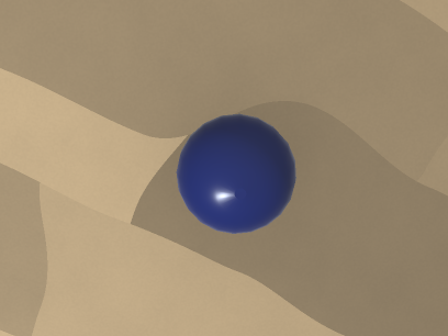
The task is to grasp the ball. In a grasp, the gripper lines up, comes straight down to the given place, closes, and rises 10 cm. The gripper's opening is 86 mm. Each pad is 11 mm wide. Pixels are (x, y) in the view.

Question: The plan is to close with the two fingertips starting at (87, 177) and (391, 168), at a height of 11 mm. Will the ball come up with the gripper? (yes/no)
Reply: yes
